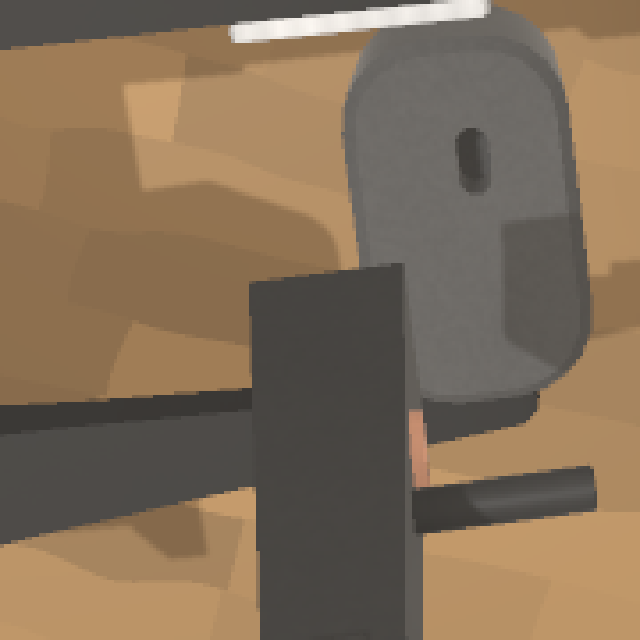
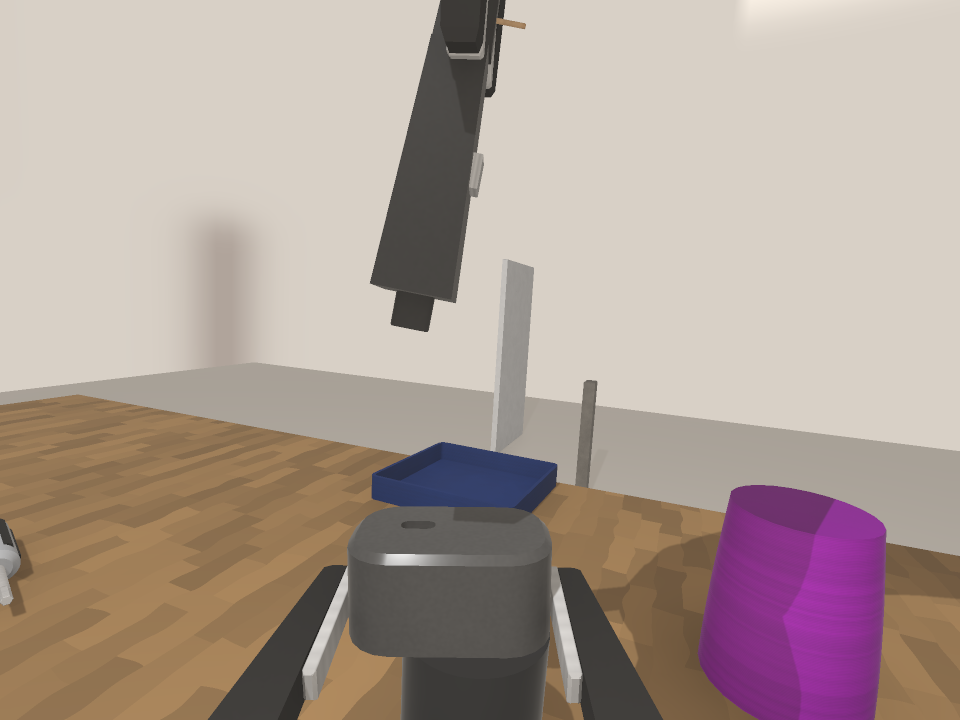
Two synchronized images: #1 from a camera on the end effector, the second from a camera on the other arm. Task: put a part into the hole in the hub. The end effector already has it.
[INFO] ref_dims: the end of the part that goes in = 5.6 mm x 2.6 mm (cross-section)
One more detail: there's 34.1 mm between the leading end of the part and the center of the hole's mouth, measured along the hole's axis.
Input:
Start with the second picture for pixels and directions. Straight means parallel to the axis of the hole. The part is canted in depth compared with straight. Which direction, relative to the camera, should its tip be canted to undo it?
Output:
Away from the camera

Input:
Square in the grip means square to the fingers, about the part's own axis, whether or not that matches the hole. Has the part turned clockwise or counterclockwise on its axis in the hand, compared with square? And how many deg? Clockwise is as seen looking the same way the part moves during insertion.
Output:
6° counterclockwise

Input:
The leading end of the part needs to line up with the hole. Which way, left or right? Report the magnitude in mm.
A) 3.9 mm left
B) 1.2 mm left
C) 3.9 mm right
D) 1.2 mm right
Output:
D

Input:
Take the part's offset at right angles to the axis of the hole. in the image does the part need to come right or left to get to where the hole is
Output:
right

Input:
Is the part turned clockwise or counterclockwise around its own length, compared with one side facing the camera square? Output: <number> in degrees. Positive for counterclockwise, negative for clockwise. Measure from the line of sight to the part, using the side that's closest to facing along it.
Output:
-9

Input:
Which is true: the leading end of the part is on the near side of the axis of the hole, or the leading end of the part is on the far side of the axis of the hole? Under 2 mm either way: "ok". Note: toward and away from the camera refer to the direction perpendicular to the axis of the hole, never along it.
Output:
near side

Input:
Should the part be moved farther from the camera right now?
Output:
Yes

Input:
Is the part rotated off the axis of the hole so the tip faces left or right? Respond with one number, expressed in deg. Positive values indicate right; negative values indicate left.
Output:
-11

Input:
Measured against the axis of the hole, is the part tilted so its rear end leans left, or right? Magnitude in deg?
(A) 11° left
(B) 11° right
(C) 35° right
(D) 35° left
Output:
B

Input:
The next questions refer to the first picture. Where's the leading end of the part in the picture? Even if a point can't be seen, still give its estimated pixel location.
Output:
[336, 308]

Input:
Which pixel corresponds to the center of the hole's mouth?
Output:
[473, 161]

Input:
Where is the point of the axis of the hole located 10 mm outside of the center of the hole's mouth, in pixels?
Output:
[474, 192]

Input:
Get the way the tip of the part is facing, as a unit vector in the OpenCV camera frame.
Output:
[-0.09, -0.31, 0.95]

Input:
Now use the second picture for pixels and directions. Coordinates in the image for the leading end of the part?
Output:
[409, 328]

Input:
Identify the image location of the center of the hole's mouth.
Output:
[418, 524]

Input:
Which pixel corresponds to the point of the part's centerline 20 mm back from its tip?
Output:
[435, 189]

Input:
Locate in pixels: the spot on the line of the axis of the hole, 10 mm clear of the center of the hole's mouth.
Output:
[417, 468]

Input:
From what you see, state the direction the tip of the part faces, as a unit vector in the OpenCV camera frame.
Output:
[-0.19, 0.98, 0.06]

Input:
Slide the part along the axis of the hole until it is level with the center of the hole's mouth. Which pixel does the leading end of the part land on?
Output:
[411, 553]

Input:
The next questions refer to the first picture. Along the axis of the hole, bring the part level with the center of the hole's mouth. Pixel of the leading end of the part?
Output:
[363, 175]

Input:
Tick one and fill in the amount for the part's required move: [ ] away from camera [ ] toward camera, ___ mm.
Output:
Toward camera, 2.2 mm

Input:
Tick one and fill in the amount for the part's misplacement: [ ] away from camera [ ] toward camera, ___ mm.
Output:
Away from camera, 2.2 mm
